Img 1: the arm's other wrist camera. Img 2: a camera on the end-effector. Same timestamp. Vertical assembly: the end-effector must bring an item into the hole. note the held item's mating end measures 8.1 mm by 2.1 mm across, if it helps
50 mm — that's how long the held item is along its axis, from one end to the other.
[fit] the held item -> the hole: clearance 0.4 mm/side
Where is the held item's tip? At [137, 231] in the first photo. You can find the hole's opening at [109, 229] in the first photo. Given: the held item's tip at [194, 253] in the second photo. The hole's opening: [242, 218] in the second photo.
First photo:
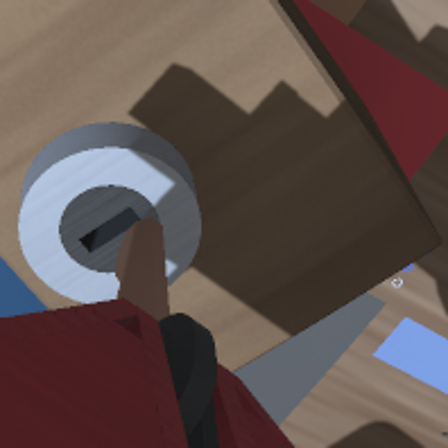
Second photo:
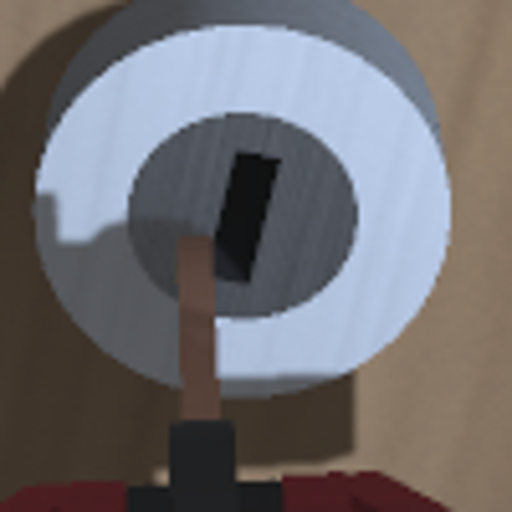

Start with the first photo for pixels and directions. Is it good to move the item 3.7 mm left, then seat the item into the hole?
Not yet. Roll the item 14 deg clockwise, as seen from its tail end. Then make that move, and push it straight in.
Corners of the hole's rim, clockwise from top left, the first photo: [78, 239], [130, 206], [141, 220], [90, 253]
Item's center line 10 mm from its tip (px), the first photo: [138, 266]
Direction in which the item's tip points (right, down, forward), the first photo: [0.00, -0.32, 0.95]
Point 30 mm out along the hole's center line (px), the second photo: [240, 482]
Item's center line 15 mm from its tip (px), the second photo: [199, 377]
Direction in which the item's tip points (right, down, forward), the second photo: [0.00, -0.32, 0.95]
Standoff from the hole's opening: 0.2 mm
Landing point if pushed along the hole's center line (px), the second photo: [194, 252]
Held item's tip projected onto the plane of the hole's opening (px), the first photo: [136, 230]
